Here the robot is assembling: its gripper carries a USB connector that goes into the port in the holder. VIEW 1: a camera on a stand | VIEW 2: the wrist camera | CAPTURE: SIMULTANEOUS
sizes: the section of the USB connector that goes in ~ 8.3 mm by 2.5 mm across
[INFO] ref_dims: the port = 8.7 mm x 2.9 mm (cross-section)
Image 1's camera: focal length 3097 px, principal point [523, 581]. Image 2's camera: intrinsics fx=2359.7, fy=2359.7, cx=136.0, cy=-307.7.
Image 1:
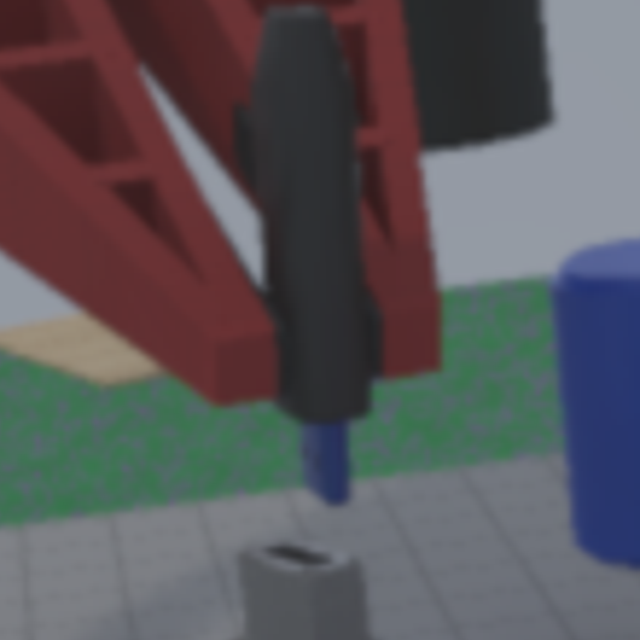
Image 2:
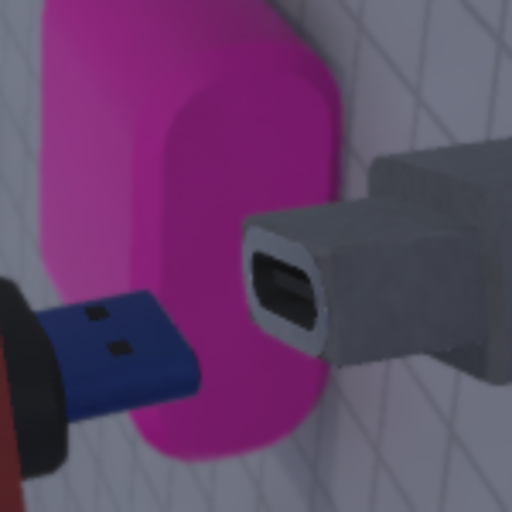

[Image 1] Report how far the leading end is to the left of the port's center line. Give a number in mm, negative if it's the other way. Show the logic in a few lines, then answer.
Leading end at [327, 494], port at [298, 556]
Gap along the axis ≈ 5.1 mm
Pushed straight in, it lands at [334, 554]
Its miss has a component of 35.9 px to the right
Scale that way ≈ 12.31 px/mm
Offset = 35.9 / 12.31 = 2.9 mm
=> -2.9
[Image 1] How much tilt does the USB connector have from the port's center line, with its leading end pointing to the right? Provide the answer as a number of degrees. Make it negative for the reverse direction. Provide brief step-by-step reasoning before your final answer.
Leading end at [327, 494]
30 mm back along its center line: [303, 123]
If it were straight, that would be at [285, 125]
The difference has a component of 18.7 px to the right
At about 12.81 px/mm, that's 18.7 / 12.81 = 1.5 mm
Its rear end leans asin(1.5 / 30) = 3° that way, so its leading end points to the left
=> -3
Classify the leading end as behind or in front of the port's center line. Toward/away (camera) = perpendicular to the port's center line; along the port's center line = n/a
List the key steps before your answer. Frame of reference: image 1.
Image 1: leading end at [327, 494], port at [298, 556]
Image 2: leading end at [174, 340], port at [283, 289]
Let g be the gap along the axis, d the offset away from image 1's camera, and s the offset to the right in image 1
s ≈ 2.9 mm
In image 1 it looks 4.6 mm out along the axis: 0.96 g + 0.27 d = 4.6
In image 2 it looks 1.5 mm across the axis (down is positive): 0.68 d + 0.73 s = 1.5
Solving: g = 5.0 mm, d = -0.9 mm
=> in front
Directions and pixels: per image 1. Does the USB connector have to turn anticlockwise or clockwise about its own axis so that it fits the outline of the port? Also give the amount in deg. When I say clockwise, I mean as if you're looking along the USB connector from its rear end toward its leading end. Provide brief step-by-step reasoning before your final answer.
Across its leading end, its midline runs from [312, 496] to [342, 493]
Matched to the port, that would run from [314, 497] to [340, 492]
So it's rolled about 16° clockwise
=> 16° anticlockwise
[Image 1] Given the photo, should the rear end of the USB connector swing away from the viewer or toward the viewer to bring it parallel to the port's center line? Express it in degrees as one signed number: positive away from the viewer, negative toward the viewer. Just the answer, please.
-1
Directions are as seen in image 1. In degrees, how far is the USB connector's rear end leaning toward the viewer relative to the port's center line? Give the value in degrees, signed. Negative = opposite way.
-1
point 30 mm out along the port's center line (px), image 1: [255, 191]
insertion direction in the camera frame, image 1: [0.09, 0.96, 0.28]
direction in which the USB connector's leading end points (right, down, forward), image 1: [0.04, 0.96, 0.27]
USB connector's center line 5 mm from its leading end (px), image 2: [76, 360]
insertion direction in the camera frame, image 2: [0.95, -0.07, 0.31]
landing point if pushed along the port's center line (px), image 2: [270, 324]
